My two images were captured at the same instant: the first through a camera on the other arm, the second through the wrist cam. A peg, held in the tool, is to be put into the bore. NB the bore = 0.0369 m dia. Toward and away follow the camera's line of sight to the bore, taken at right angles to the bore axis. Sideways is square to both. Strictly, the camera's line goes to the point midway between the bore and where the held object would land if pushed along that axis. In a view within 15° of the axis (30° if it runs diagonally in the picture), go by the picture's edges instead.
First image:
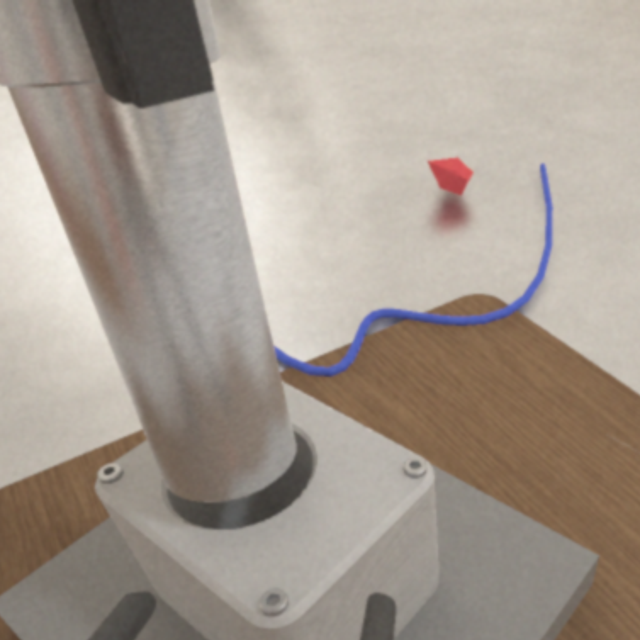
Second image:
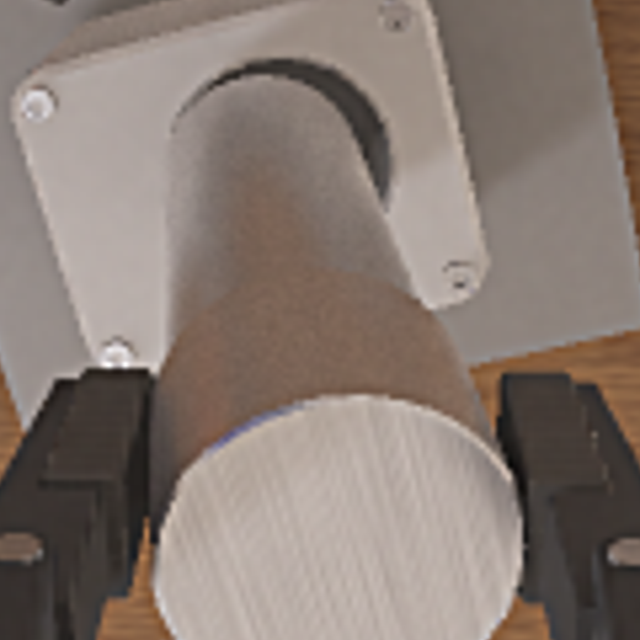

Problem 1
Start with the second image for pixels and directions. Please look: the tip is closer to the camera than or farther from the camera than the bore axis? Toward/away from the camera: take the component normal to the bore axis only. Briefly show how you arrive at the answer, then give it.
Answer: The second image: tip at (260, 165), bore at (281, 168)
The first image: tip at (232, 463), bore at (240, 468)
Let g be the gap along the axis, d the offset away from the second image's camera, and s the offset to the right in the second image
s ≈ -3.4 mm
In the second image it looks 0.0 mm out along the axis: 0.27 g + 0.96 d + 0.03 s = 0.0
In the first image it looks 1.8 mm out along the axis: 0.72 g + 0.05 d + 0.69 s = 1.8
Solving: g = 5.9 mm, d = -1.5 mm
Final answer: closer
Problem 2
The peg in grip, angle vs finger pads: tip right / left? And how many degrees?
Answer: left, 6 degrees
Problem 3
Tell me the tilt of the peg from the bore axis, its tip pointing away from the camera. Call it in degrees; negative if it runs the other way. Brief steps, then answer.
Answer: If it were straight, the peg would be seen about 16° from end-on
It's seen about 19° from end-on
Its back end leans 19 - 16 = 3° farther from the camera, so its tip points closer to the camera
Final answer: -3
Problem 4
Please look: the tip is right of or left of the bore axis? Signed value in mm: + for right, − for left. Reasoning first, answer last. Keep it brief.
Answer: Tip at (260, 165), bore at (281, 168)
Gap along the axis ≈ 5.9 mm
Pushed straight in, it lands at (262, 156)
Its miss has a component of 20.6 px left
Scale that way ≈ 5.99 px/mm
Offset = 20.6 / 5.99 = 3.4 mm
Final answer: -3.4
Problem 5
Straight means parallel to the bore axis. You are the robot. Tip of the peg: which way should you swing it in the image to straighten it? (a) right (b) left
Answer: a
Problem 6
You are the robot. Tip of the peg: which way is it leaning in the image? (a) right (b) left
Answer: b
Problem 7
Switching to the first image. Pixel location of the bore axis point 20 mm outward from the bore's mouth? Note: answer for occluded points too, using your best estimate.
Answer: (219, 409)
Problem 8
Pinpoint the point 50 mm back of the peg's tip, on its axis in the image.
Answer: (172, 266)
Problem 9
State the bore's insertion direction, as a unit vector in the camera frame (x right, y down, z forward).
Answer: [0.04, 0.72, 0.69]
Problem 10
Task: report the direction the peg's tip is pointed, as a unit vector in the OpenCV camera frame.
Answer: [0.06, 0.80, 0.59]
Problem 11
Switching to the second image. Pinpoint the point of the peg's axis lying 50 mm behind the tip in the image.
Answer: (285, 289)
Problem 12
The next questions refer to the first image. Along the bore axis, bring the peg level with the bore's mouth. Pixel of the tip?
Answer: (238, 479)
